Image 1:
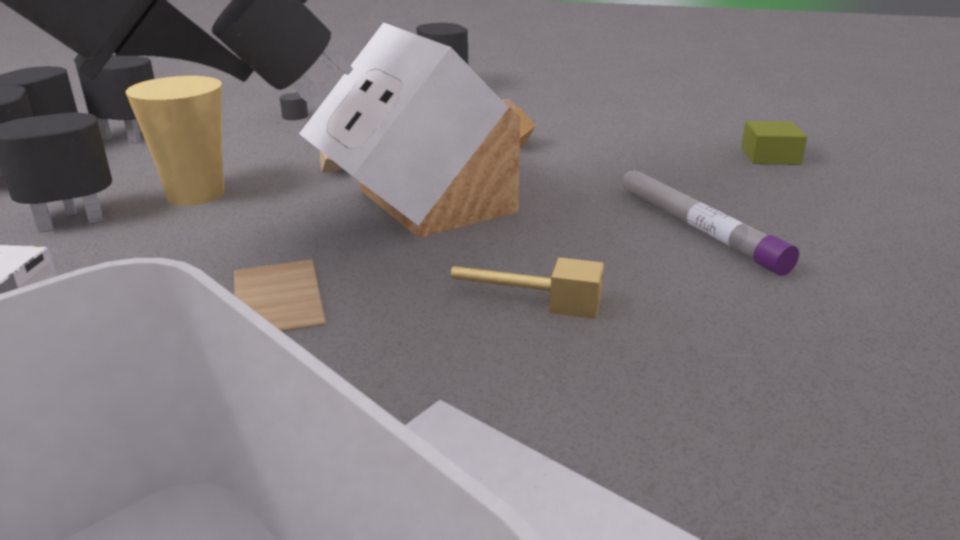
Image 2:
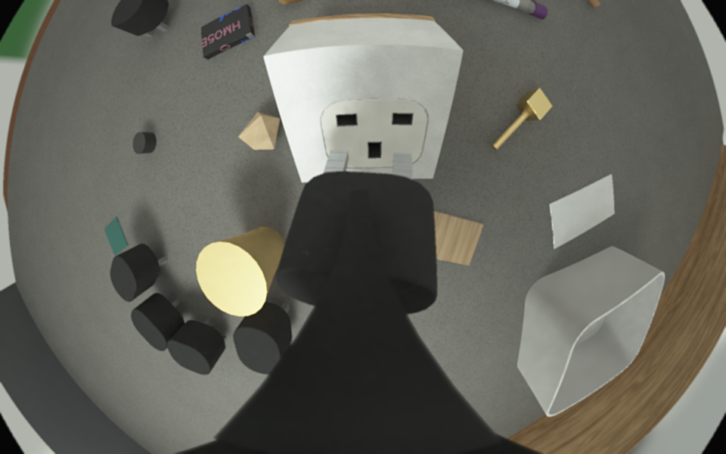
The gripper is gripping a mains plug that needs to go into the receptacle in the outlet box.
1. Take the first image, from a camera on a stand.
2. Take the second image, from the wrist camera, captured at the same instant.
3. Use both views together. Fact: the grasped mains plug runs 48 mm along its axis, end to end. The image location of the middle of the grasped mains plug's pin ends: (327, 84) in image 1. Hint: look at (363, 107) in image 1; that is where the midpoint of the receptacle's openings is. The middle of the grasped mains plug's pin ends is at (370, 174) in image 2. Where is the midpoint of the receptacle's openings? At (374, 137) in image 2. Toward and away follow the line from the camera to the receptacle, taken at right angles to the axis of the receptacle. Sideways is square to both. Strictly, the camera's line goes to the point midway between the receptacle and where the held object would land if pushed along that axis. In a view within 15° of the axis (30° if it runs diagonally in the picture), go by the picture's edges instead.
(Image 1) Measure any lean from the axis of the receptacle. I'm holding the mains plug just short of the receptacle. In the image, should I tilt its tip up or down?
Up

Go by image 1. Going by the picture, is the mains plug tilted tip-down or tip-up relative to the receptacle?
tip-down

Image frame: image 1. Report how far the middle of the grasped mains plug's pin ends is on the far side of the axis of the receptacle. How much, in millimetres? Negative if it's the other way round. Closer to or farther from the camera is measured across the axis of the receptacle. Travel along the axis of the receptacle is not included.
2.0

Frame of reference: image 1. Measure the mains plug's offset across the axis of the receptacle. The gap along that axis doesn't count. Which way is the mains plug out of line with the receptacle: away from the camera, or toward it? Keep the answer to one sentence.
It is out of line away from the camera.

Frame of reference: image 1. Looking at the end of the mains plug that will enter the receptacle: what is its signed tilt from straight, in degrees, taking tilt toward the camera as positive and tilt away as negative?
7°

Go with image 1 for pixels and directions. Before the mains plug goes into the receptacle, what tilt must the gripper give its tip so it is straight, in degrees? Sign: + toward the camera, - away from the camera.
-7°

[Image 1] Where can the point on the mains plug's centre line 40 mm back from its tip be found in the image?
(255, 16)

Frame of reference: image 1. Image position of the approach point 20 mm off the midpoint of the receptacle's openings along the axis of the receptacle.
(330, 80)

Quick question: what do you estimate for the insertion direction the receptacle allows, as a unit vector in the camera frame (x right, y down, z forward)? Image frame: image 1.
[0.61, 0.46, 0.65]

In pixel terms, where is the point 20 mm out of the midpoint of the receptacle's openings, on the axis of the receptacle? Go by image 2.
(376, 171)

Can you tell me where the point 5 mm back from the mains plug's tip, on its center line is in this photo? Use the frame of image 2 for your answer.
(369, 183)

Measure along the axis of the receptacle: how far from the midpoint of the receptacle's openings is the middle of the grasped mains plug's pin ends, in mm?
19.1 mm

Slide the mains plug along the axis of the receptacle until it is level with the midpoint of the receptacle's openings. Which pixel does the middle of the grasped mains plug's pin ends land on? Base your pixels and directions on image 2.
(369, 141)

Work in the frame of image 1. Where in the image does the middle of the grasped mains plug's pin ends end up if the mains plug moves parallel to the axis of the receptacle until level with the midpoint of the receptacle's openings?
(358, 110)
